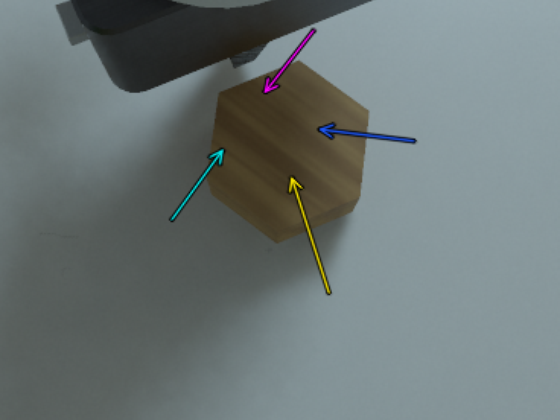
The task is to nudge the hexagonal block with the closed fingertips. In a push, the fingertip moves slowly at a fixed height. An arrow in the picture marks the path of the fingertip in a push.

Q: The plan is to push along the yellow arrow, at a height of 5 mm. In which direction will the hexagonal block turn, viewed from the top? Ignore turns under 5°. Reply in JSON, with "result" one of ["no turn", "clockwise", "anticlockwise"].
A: {"result": "no turn"}
